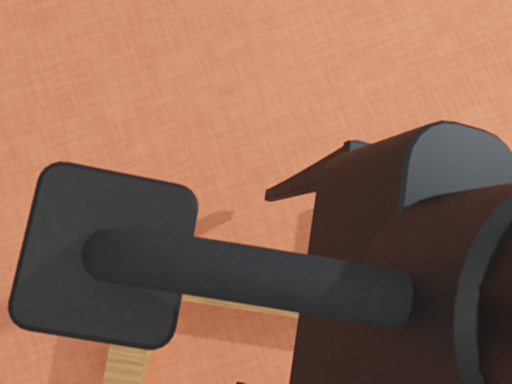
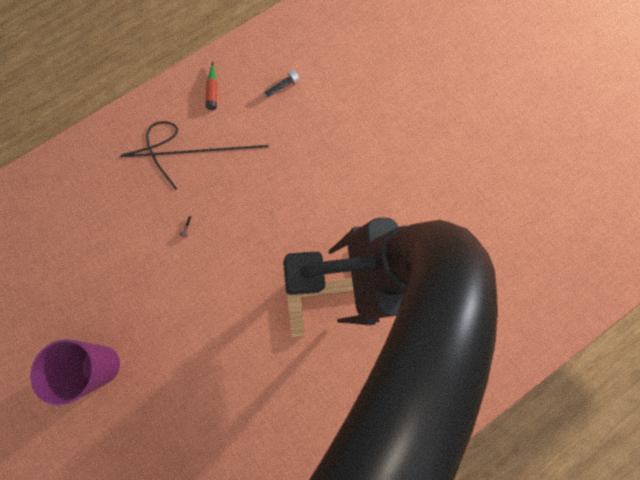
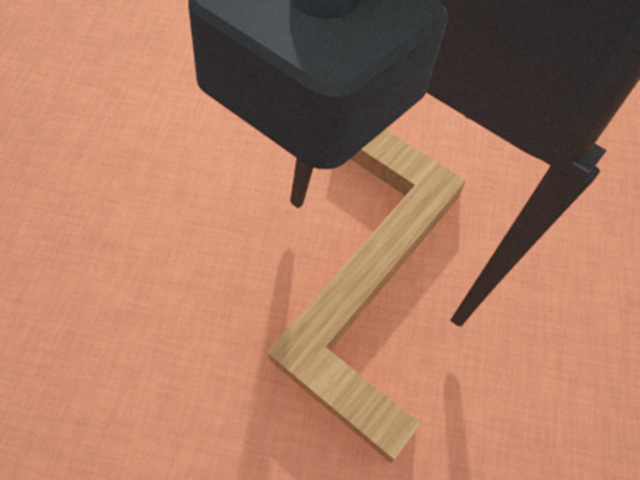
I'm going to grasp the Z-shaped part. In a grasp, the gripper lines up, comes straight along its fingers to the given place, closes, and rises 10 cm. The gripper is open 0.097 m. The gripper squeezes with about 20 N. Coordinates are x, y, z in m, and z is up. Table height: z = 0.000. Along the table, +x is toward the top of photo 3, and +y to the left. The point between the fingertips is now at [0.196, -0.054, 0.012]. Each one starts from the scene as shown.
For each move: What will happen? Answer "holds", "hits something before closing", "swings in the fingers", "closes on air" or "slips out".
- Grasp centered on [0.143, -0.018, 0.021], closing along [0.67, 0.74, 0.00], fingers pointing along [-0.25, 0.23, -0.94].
closes on air
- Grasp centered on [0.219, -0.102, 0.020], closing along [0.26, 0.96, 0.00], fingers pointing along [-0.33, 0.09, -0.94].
closes on air
